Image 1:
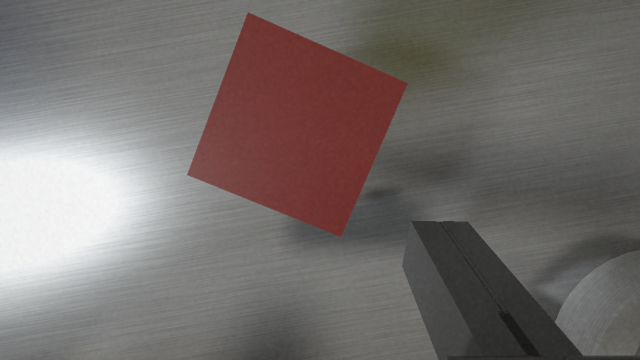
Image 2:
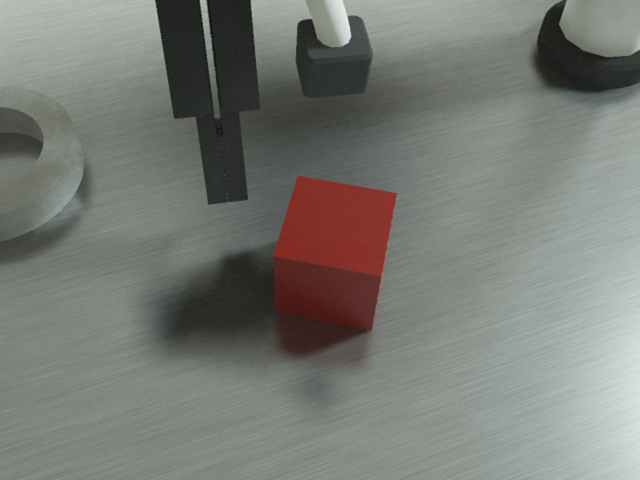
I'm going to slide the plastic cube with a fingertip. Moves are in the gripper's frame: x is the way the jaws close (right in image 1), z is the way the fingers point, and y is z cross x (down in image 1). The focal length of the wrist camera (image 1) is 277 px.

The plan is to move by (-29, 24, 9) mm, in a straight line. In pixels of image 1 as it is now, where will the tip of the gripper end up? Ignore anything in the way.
(356, 272)

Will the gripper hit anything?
No.

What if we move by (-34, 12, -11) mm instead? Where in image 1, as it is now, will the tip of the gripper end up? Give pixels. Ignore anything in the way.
(353, 285)

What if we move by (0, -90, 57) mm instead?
(425, 8)
